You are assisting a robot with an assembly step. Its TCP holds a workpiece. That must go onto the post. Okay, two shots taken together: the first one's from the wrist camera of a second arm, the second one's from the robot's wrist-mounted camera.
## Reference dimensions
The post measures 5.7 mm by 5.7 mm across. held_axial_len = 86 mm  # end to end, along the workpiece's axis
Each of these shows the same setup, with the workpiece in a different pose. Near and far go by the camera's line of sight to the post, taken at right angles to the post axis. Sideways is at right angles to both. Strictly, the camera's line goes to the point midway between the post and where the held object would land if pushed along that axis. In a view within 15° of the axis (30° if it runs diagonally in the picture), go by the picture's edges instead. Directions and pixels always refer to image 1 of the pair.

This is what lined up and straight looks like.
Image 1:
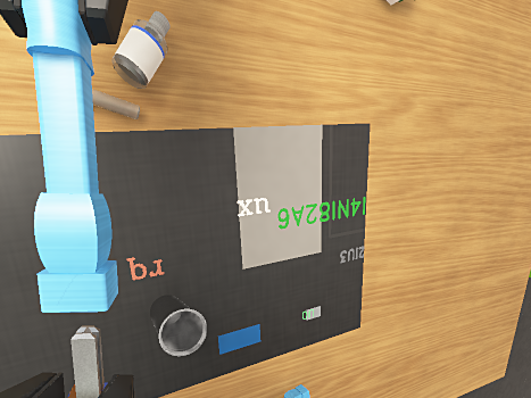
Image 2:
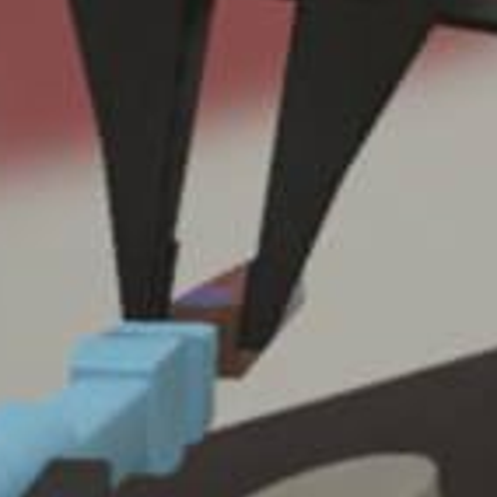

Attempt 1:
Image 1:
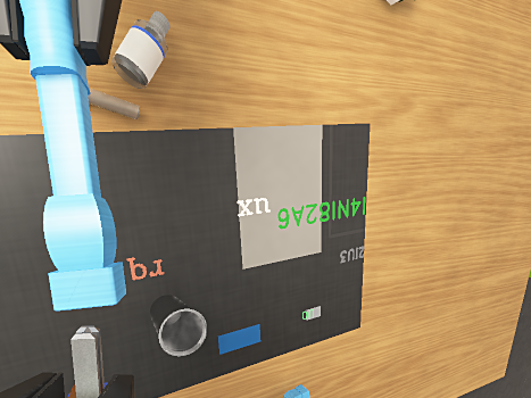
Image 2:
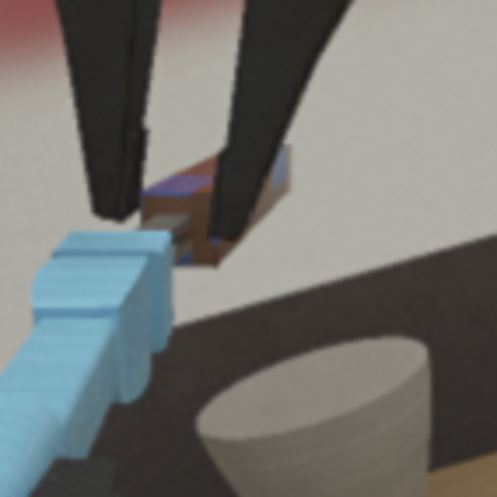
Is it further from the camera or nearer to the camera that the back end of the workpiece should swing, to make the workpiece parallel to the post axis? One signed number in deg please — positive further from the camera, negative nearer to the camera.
-8
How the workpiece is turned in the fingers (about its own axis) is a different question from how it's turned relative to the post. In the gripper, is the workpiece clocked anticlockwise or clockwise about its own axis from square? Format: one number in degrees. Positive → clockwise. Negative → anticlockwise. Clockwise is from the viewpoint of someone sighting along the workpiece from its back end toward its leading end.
0
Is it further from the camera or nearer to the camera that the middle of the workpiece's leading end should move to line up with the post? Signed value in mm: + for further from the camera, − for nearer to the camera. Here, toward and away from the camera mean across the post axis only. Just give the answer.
-2.0
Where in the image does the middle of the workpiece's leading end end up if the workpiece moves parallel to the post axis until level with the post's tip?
[95, 325]
